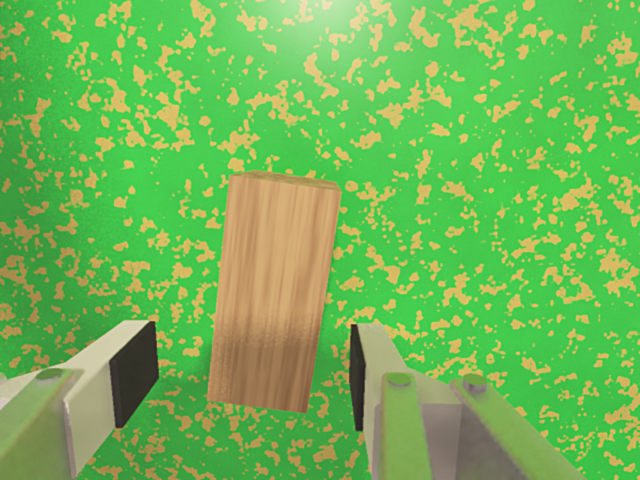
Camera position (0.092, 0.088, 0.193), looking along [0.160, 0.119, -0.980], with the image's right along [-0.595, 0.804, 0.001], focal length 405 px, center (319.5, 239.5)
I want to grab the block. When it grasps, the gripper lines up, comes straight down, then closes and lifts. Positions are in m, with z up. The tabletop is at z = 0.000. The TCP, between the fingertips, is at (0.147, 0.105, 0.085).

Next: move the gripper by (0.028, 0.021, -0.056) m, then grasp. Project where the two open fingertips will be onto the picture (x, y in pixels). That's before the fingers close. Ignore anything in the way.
(214, 364) and (339, 366)

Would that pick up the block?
Yes.
